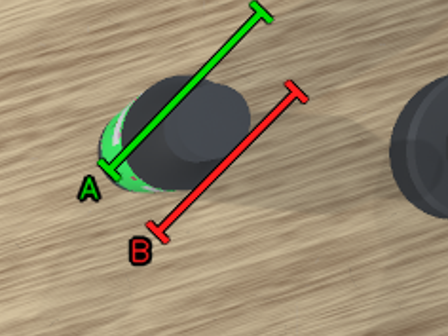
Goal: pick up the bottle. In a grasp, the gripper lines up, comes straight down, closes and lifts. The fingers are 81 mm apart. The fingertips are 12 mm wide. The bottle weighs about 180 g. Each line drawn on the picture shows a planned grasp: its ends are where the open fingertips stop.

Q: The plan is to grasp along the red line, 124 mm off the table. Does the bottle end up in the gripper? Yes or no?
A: No
